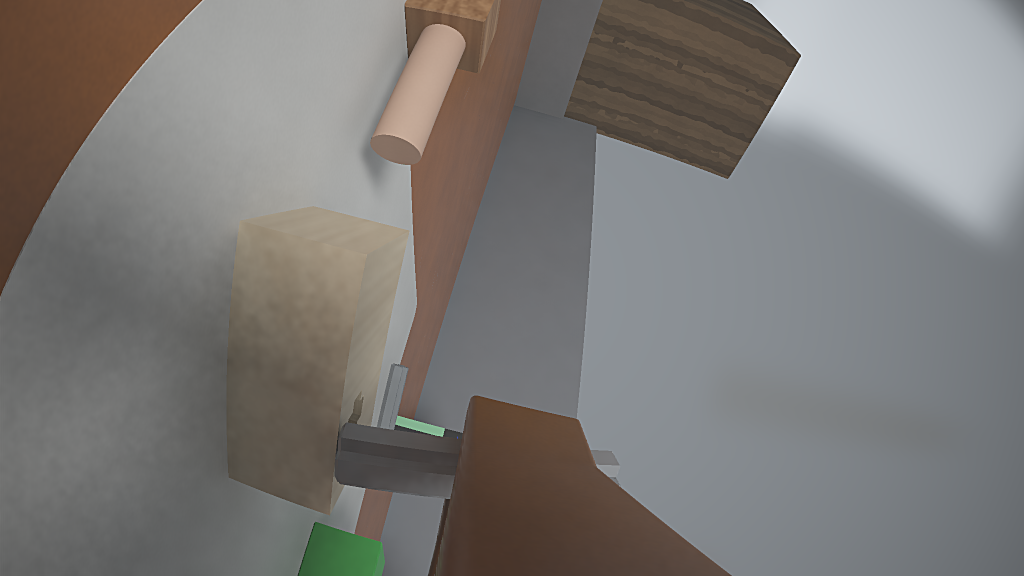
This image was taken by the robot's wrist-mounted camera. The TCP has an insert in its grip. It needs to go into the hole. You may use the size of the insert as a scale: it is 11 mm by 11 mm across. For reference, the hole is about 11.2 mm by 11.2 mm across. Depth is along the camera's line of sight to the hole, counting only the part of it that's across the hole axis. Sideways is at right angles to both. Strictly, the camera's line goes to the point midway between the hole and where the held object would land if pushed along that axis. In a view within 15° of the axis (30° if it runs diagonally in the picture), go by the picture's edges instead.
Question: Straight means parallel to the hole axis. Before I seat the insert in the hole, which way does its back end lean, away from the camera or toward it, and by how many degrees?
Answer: Away from the camera, by 4 degrees.
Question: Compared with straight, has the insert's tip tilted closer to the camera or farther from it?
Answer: Closer to the camera.
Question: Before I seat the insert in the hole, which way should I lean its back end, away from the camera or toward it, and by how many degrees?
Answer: Toward the camera, by 4 degrees.
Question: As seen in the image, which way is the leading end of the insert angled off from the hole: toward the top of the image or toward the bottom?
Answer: bottom
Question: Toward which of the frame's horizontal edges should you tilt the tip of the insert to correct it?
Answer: Toward the top edge
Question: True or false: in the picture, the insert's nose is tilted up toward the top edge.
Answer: False
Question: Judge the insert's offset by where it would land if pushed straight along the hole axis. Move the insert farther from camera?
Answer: Yes
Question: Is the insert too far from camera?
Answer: No
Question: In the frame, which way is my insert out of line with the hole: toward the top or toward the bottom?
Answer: bottom
